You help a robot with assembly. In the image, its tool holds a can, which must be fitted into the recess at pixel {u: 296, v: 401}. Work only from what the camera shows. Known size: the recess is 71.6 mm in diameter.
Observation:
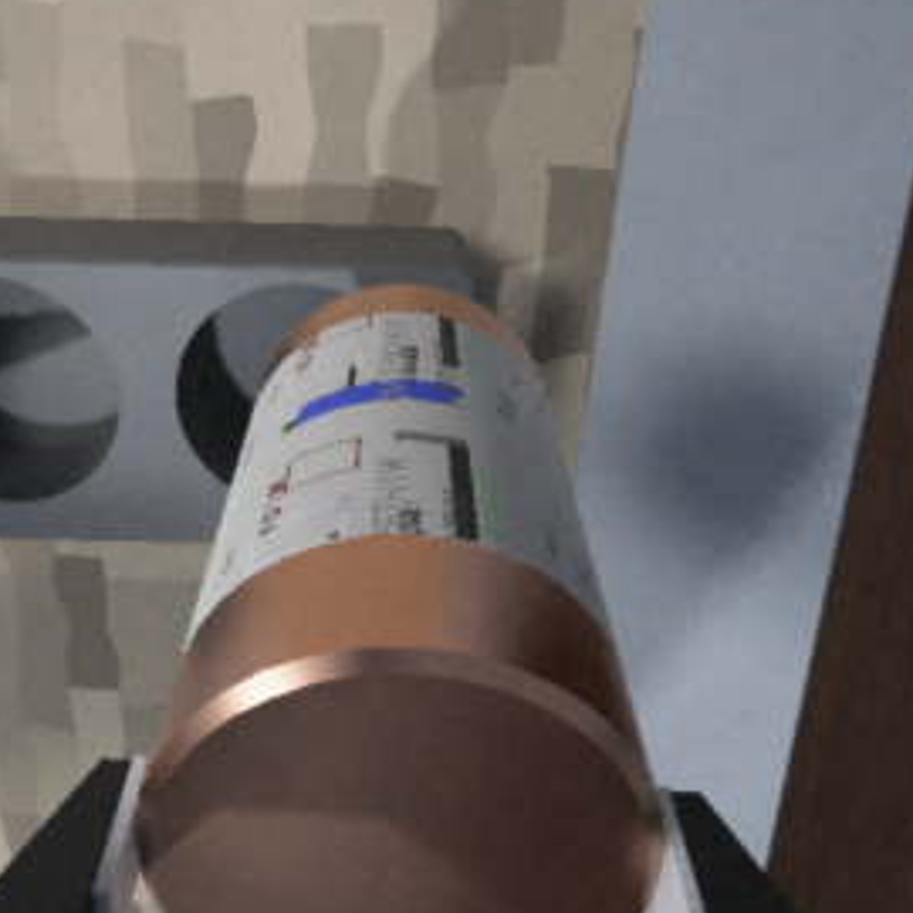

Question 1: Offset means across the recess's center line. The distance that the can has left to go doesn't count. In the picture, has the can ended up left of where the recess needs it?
No
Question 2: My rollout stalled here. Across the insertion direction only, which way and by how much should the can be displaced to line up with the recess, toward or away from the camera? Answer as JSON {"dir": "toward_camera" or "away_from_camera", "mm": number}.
{"dir": "away_from_camera", "mm": 29}
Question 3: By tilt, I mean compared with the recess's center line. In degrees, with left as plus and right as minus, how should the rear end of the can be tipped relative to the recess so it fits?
-1.7°
